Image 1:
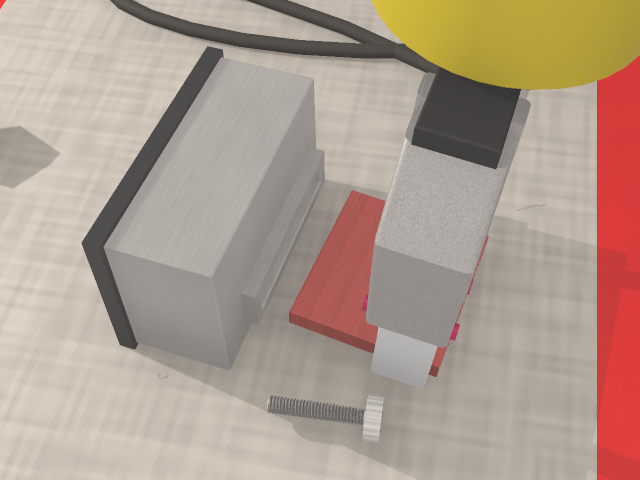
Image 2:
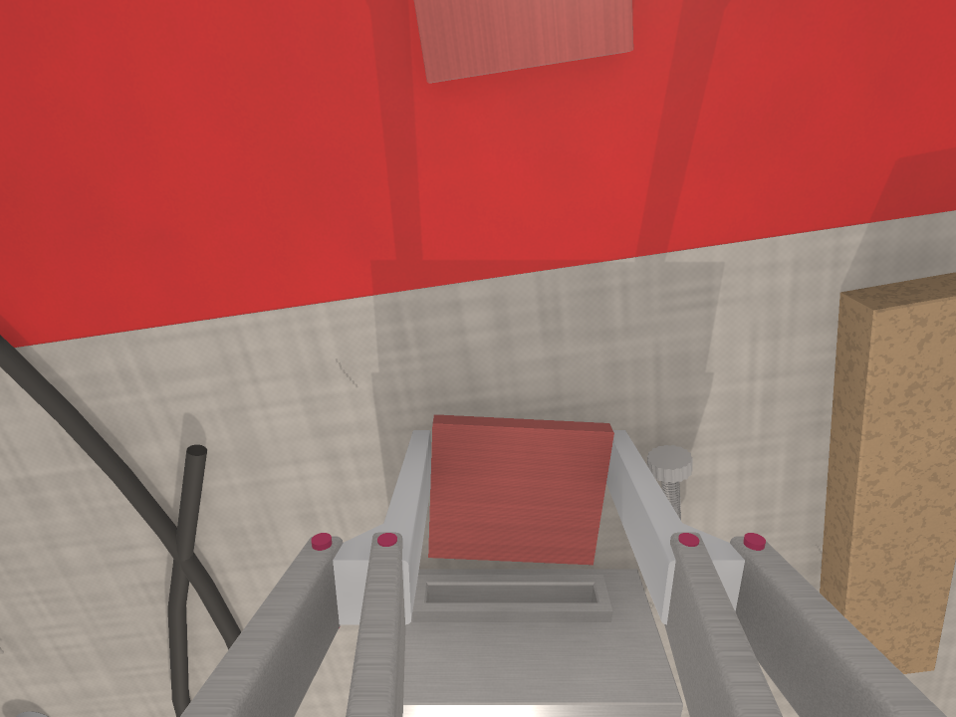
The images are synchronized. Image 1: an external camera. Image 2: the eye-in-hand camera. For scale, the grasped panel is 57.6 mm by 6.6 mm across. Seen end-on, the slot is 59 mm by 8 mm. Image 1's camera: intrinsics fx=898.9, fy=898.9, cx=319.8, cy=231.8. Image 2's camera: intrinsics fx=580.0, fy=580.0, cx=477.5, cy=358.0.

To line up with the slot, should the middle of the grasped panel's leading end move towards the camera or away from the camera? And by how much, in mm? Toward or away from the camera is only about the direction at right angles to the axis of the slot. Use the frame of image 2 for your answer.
towards, 6.7 mm
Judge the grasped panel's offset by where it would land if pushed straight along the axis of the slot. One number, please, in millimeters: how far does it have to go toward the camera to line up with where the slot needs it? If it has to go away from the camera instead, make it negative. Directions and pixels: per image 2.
+6.7 mm
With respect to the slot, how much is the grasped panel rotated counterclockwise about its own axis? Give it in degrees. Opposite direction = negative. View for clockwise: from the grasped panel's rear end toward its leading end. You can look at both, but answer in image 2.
0
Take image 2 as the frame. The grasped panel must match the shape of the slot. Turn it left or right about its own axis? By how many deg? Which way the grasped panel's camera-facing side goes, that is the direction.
0 degrees
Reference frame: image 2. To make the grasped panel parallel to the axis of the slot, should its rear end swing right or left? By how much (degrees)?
left, 3 degrees
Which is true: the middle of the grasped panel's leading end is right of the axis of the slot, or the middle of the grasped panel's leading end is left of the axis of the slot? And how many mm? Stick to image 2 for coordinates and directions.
left, 0.7 mm
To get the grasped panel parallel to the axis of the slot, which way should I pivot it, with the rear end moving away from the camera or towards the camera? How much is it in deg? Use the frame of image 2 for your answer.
towards, 3 degrees
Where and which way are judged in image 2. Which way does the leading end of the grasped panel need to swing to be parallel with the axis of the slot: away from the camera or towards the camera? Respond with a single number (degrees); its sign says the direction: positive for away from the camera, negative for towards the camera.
3
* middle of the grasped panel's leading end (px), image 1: (321, 253)
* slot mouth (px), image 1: (292, 234)
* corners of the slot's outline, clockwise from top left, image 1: (320, 167), (320, 181), (262, 307), (261, 294)
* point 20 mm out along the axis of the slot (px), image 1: (347, 248)
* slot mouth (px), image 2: (511, 592)
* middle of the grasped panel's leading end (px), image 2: (510, 555)
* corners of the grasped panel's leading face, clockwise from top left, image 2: (429, 545), (589, 552), (593, 565), (428, 558)
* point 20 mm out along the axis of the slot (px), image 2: (512, 547)
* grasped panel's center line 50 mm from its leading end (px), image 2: (522, 430)
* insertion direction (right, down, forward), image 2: [0.00, 0.91, 0.41]
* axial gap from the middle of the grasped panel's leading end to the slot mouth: 10.5 mm
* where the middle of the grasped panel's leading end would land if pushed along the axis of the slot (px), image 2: (509, 577)
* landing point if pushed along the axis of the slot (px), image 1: (293, 245)
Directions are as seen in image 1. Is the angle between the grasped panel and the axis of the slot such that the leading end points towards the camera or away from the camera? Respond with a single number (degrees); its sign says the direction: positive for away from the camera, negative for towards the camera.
0
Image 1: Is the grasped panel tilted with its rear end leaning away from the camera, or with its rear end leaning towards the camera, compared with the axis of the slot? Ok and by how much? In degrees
0 degrees
